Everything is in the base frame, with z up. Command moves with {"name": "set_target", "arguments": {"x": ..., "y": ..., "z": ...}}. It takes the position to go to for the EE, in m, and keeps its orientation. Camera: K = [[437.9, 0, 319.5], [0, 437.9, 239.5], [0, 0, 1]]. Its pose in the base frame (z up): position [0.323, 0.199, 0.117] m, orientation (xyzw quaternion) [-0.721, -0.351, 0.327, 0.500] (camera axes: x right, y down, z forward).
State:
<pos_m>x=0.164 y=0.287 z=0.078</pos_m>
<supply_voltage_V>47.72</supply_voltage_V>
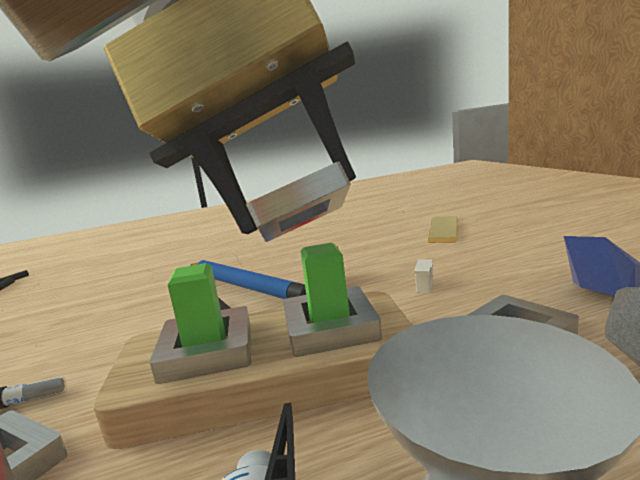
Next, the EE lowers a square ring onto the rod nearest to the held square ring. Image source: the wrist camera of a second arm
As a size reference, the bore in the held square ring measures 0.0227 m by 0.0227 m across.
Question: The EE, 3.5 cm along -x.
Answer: {"name": "set_target", "arguments": {"x": 0.129, "y": 0.287, "z": 0.078}}
